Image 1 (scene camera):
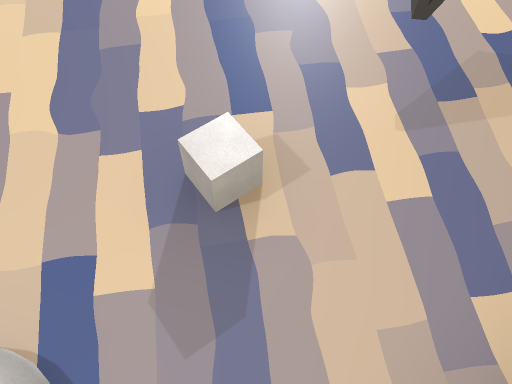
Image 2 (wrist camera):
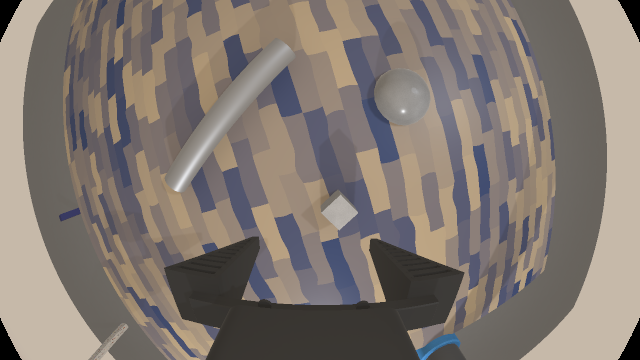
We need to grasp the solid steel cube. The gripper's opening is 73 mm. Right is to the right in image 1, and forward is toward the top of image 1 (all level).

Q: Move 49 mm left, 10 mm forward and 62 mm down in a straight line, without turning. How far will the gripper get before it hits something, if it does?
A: All the way
